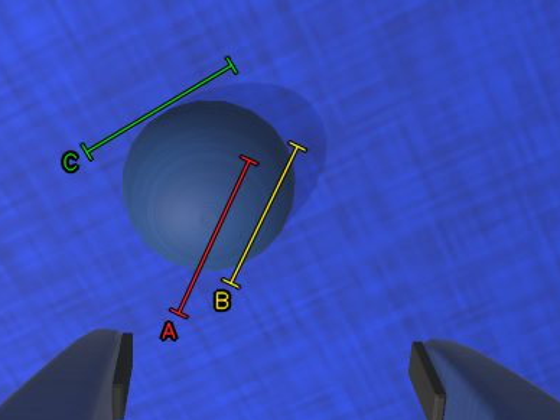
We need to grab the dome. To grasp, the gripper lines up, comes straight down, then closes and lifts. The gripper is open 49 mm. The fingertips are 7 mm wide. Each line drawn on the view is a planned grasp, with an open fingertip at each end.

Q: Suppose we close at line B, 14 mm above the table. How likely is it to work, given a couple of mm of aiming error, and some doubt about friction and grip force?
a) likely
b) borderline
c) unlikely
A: c
